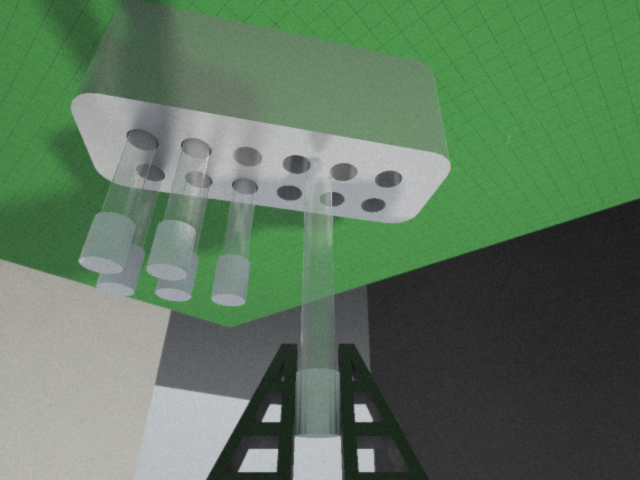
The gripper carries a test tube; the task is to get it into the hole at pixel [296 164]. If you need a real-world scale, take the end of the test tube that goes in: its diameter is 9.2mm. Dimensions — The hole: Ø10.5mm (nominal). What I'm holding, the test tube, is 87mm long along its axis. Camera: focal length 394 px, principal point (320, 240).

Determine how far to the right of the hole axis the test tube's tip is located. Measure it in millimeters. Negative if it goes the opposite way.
7.9
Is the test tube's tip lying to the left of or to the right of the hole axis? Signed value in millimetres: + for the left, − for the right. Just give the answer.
-7.9
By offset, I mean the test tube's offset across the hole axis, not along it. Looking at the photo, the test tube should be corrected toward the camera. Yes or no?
No
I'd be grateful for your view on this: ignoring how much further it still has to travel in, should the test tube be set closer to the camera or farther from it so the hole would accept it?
farther
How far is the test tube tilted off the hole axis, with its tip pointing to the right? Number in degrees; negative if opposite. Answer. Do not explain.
-1
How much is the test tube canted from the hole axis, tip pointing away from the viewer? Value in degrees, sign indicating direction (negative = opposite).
1
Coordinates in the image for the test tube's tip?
(318, 163)
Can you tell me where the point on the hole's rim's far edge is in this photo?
(296, 173)
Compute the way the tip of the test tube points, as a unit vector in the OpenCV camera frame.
[0.00, -0.86, 0.52]
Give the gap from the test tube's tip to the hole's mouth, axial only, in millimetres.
3.3
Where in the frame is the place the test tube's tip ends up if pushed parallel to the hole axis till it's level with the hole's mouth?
(318, 156)
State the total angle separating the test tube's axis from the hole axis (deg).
2
